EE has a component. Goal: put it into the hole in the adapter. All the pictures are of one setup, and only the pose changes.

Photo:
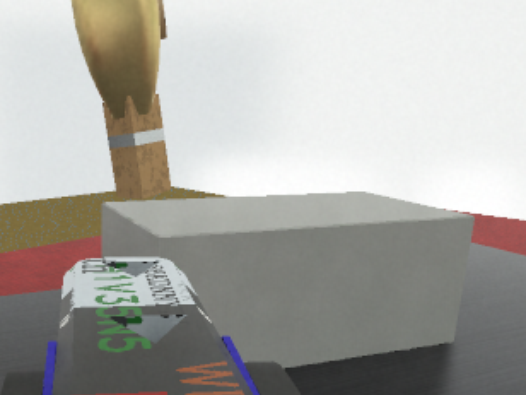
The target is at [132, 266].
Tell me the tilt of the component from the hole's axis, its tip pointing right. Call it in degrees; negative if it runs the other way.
+9
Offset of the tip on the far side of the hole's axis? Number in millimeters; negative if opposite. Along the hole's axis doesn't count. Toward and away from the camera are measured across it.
+1.4
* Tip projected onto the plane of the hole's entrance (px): [143, 264]
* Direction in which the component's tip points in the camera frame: [0.15, 0.96, 0.22]
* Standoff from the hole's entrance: 11.9 mm

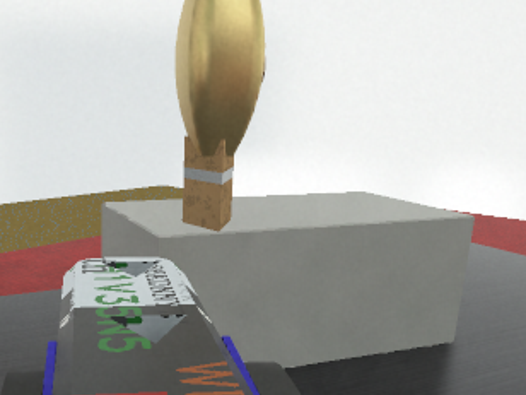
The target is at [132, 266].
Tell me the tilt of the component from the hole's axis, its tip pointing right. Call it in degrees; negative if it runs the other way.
0
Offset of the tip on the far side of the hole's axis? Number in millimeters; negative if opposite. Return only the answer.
+10.7
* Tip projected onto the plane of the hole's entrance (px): [209, 252]
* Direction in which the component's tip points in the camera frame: [-0.01, 0.96, 0.29]
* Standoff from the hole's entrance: 5.1 mm

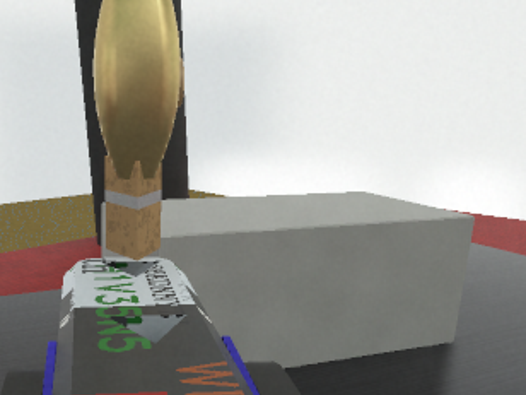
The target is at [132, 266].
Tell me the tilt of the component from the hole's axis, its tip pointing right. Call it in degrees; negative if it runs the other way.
0
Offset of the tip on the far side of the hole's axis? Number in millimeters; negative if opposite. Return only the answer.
-0.2
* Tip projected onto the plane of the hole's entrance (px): [134, 266]
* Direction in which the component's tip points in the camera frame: [-0.01, 0.96, 0.27]
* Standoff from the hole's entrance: 2.4 mm

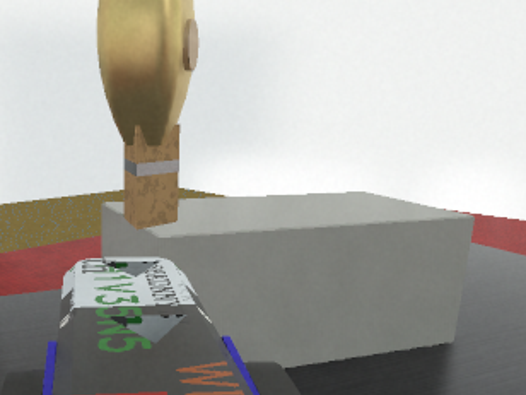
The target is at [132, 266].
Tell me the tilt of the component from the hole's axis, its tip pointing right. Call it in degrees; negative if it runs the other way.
0
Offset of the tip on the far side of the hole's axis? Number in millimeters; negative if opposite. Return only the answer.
-0.9
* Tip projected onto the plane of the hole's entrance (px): [145, 268]
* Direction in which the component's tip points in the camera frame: [-0.01, 0.96, 0.27]
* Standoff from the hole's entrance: 7.6 mm

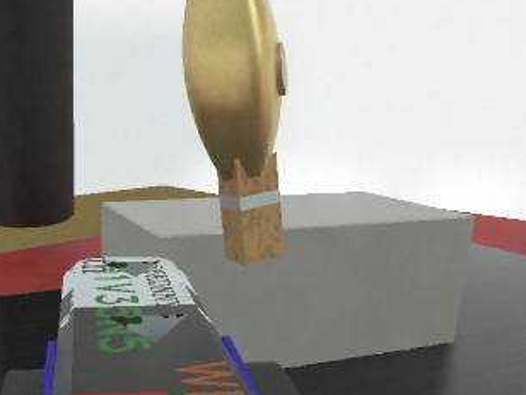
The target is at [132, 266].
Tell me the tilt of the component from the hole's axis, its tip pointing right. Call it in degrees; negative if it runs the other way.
+8
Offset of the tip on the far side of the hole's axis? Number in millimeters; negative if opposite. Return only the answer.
-6.4
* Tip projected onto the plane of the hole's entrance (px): [250, 281]
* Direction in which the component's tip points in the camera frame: [0.12, 0.98, 0.18]
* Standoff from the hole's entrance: 3.5 mm

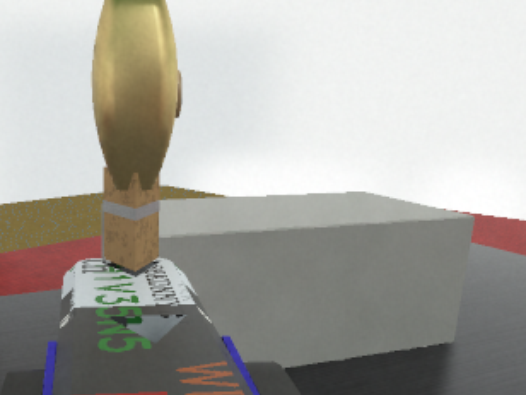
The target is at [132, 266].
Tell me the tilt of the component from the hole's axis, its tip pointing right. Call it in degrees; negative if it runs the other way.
0
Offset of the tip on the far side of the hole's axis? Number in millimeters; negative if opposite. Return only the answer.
0.0
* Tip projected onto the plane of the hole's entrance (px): [132, 266]
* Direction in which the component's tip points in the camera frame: [-0.01, 0.96, 0.27]
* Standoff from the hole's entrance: 0.6 mm

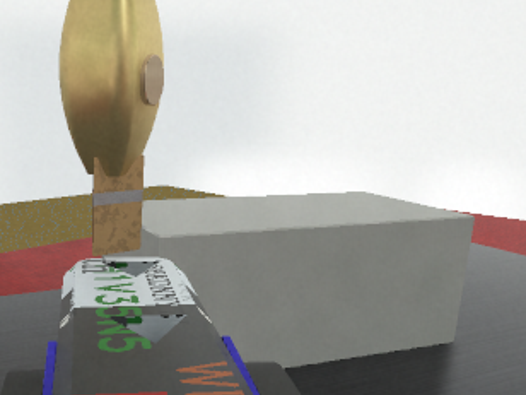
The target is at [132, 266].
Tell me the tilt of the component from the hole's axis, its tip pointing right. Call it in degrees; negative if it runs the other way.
-2
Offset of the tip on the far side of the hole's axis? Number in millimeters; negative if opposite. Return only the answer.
+0.4
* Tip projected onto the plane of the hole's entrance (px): [108, 265]
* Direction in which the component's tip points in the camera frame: [-0.04, 0.95, 0.30]
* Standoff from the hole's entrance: 2.9 mm

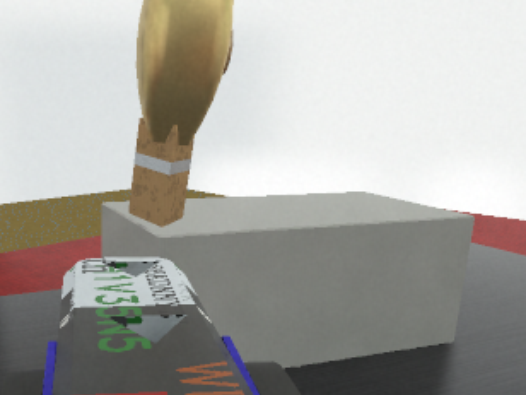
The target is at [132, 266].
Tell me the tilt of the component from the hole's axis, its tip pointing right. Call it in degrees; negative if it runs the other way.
-7
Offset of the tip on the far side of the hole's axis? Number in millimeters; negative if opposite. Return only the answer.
+0.1
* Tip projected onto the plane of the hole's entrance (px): [157, 266]
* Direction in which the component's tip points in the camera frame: [-0.12, 0.95, 0.29]
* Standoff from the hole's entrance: 8.1 mm
